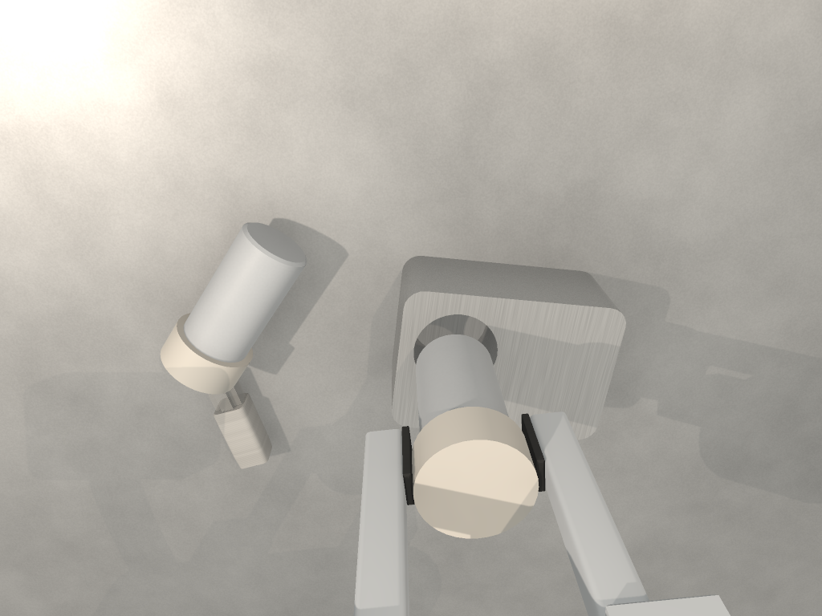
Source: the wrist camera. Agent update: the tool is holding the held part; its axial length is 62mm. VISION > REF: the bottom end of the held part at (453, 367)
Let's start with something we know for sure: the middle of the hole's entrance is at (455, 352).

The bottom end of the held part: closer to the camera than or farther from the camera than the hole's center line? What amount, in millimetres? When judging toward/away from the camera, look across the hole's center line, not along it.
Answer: Closer, 0.8 mm
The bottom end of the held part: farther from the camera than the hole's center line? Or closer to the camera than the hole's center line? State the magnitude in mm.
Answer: Closer, 0.8 mm
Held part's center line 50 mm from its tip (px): (470, 461)
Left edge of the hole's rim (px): (414, 359)
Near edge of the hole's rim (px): (448, 315)
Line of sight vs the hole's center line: 29°
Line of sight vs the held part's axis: 30°
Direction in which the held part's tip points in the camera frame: [-0.03, -0.41, 0.91]
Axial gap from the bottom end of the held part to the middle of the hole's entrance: 11.1 mm
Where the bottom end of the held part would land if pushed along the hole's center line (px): (451, 351)
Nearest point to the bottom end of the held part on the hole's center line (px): (458, 368)
